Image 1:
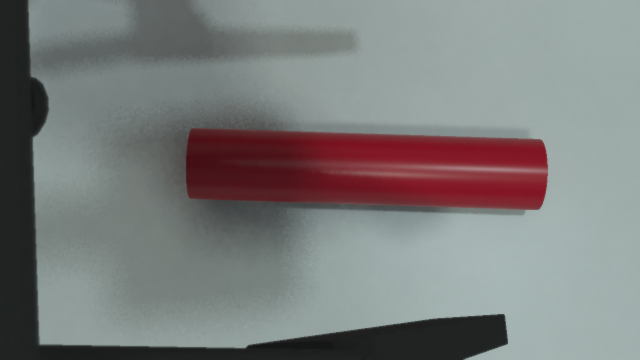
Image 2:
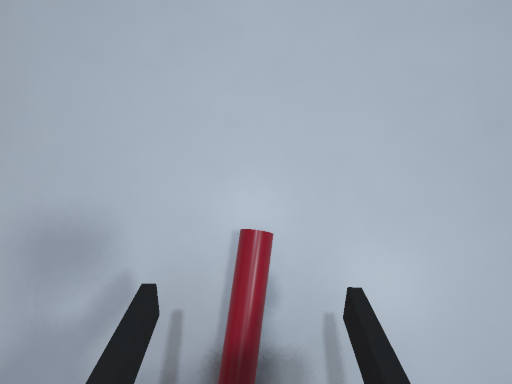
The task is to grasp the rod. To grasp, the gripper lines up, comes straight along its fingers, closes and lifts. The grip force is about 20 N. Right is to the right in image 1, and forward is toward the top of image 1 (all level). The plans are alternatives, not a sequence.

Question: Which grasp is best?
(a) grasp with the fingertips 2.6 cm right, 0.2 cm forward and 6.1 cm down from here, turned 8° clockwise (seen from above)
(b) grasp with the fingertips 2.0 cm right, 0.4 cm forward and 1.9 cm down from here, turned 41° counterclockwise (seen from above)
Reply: (a)

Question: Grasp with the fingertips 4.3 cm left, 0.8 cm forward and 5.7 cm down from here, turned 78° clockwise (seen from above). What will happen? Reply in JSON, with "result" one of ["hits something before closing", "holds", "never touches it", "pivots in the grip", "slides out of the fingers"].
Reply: {"result": "slides out of the fingers"}

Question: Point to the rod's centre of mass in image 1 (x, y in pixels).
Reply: [364, 169]

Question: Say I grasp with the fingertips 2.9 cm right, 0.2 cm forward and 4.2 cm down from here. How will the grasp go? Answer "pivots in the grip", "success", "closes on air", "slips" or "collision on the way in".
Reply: closes on air

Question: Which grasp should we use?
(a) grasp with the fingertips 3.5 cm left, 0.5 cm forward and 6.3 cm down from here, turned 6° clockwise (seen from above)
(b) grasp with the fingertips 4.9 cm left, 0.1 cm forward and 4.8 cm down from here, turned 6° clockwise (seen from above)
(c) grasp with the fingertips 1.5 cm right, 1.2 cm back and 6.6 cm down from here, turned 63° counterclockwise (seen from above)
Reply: (a)

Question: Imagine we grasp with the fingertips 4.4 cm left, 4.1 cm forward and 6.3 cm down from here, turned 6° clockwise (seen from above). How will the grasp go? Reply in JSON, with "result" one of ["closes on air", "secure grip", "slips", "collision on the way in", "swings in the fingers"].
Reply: {"result": "collision on the way in"}

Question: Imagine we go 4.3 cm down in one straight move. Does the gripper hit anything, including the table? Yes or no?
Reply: No

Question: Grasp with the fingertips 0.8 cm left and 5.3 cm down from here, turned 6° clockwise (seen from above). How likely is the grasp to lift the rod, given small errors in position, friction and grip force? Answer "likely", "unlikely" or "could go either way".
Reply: could go either way
